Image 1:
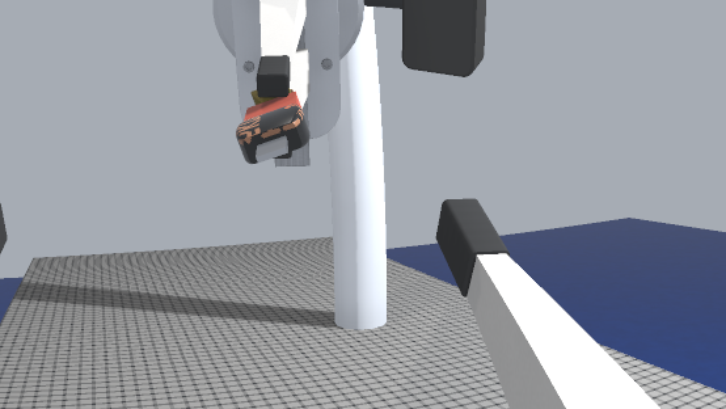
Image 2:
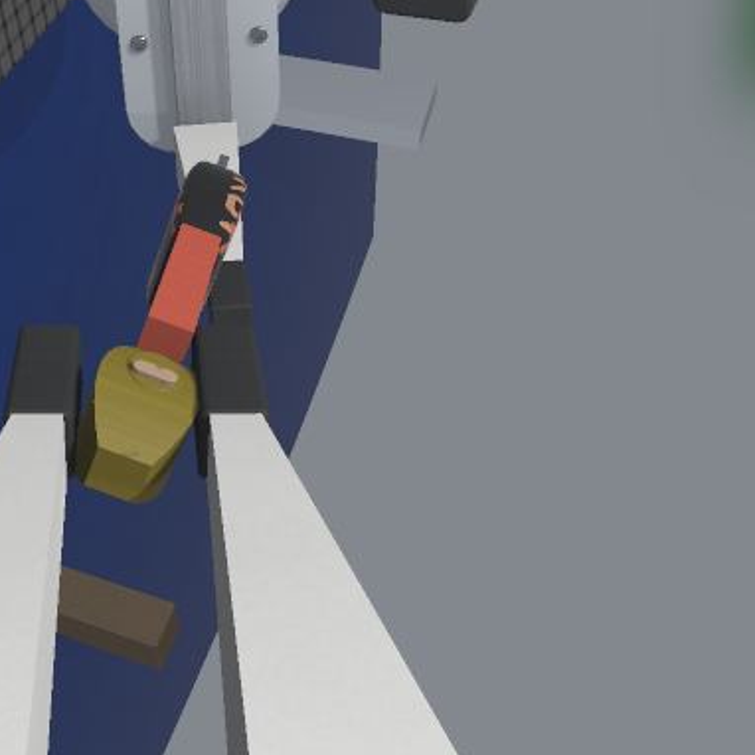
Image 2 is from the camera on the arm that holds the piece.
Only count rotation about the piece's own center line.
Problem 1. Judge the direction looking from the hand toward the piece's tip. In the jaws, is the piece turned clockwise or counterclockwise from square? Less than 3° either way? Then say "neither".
Clockwise
